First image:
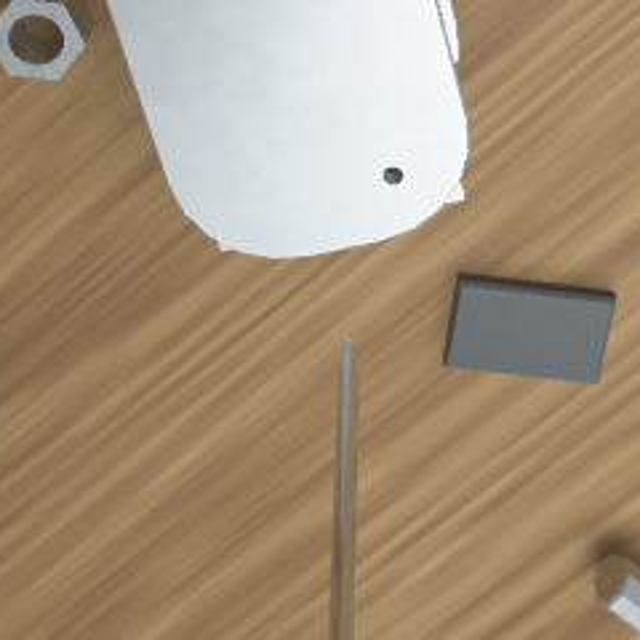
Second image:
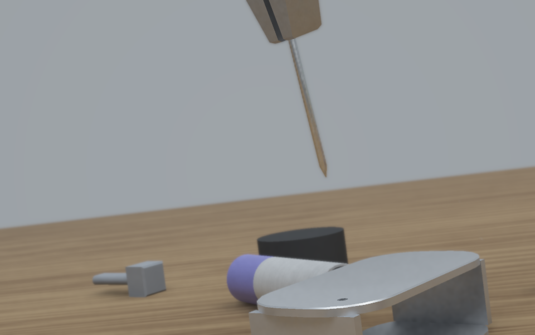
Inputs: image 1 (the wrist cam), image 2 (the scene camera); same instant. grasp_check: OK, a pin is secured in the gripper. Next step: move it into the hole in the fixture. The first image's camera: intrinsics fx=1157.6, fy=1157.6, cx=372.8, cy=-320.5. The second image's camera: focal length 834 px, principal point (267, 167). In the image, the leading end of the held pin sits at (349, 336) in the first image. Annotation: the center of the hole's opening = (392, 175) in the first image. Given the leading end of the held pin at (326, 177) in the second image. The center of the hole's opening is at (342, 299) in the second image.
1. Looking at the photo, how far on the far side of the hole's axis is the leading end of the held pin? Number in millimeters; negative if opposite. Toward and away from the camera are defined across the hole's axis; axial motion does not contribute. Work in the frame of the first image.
-4
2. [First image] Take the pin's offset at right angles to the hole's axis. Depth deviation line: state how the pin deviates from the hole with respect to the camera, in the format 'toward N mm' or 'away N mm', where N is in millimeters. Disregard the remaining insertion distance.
toward 4 mm
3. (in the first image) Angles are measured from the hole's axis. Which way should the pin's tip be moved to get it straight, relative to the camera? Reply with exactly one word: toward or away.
away
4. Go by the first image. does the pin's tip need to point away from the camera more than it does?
yes
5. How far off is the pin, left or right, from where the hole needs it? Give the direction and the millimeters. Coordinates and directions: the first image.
5 mm left
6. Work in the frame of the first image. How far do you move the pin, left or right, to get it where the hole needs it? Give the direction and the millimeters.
5 mm right
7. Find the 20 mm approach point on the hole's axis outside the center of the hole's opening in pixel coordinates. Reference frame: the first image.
(395, 285)
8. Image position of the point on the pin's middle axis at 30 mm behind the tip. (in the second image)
(299, 69)
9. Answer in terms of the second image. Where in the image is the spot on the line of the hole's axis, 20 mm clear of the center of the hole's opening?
(333, 224)
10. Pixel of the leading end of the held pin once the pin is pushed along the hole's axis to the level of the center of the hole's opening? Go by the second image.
(340, 294)
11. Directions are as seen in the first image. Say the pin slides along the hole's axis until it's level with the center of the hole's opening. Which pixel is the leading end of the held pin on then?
(354, 149)
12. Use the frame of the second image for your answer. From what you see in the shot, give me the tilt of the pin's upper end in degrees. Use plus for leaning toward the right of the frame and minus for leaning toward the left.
-7°
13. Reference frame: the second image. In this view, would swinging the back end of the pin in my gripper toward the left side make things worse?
Yes
